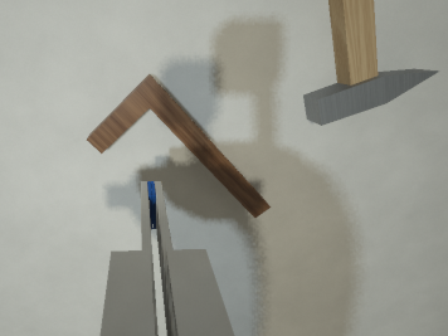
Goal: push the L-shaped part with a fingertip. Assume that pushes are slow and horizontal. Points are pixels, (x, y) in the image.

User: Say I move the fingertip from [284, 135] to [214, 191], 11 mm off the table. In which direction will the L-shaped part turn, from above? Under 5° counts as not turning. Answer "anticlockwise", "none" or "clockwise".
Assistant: clockwise
